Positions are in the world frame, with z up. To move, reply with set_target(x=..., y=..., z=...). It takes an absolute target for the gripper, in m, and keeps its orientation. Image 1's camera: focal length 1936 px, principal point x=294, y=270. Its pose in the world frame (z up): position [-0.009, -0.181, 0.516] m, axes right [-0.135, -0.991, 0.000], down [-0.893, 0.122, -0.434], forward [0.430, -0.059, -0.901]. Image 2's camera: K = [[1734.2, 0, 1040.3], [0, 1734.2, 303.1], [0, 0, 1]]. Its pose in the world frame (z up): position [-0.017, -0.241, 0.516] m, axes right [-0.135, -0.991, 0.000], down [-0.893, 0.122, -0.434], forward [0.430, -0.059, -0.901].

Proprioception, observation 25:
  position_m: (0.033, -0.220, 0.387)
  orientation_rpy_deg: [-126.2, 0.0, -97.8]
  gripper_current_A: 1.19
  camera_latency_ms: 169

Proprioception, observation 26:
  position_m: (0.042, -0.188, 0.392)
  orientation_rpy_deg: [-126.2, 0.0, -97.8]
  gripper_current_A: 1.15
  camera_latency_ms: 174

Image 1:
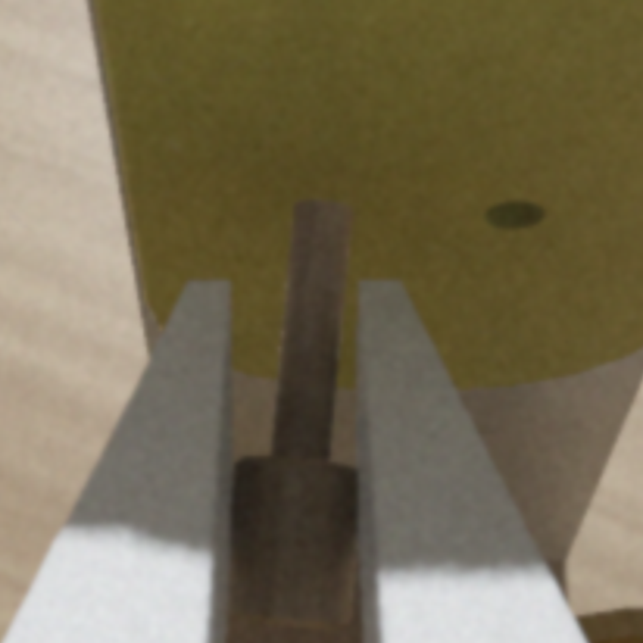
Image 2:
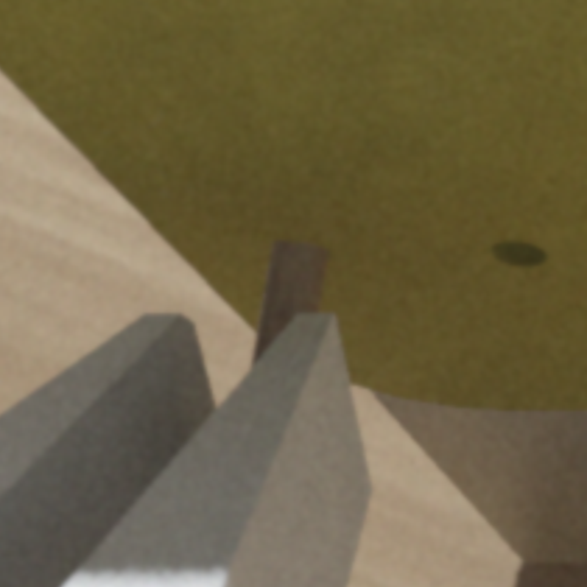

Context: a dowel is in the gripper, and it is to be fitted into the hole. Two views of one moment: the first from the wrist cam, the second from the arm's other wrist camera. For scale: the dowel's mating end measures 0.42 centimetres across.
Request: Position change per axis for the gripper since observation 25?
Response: (0.009, 0.032, 0.005)
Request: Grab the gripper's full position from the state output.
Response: (0.042, -0.188, 0.392)
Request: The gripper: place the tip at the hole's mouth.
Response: set_target(x=0.044, y=-0.203, z=0.384)
